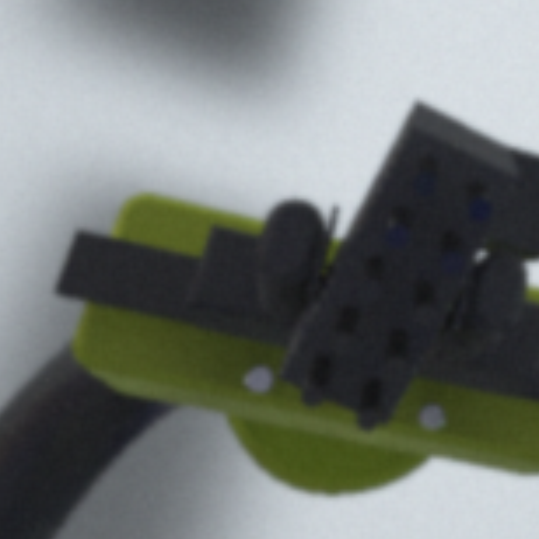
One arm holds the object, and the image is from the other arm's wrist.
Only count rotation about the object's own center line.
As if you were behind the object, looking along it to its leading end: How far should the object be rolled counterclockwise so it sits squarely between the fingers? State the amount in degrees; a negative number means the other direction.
-12
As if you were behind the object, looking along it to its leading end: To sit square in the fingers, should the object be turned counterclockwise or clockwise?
clockwise
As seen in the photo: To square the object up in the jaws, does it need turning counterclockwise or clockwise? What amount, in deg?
12 deg counterclockwise
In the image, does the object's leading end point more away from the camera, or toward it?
toward
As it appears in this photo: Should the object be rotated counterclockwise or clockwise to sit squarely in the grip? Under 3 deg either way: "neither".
counterclockwise
